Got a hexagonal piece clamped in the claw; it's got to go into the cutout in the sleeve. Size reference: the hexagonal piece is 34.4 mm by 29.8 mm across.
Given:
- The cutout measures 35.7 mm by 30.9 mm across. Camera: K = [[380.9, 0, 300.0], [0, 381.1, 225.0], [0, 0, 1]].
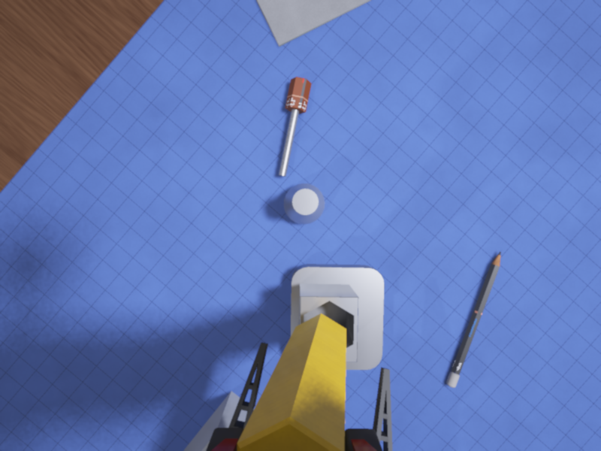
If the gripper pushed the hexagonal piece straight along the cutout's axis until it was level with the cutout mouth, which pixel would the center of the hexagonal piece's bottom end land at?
(319, 336)
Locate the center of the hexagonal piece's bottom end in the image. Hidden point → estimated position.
(320, 341)
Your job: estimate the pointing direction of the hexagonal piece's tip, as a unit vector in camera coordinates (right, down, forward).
[0.12, -0.01, 0.99]
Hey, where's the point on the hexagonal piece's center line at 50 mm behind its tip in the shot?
(313, 375)
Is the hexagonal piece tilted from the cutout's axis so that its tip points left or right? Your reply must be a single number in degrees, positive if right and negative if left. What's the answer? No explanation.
7.2
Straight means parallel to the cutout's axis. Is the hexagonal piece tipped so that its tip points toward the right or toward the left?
Its tip points toward the right.
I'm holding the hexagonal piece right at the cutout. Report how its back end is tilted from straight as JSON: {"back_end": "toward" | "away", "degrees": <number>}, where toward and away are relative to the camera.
{"back_end": "toward", "degrees": 2.7}
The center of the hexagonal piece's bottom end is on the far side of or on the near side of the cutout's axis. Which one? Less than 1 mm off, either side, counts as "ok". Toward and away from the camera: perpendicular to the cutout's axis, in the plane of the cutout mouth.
Far side
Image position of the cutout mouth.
(328, 329)
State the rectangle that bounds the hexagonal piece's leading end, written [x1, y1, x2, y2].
[297, 316, 344, 367]
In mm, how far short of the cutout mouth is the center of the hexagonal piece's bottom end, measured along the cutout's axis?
10.0 mm
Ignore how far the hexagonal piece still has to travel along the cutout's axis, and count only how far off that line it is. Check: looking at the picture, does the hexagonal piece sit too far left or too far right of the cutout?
Too far left
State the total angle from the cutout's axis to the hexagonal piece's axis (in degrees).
7.7°
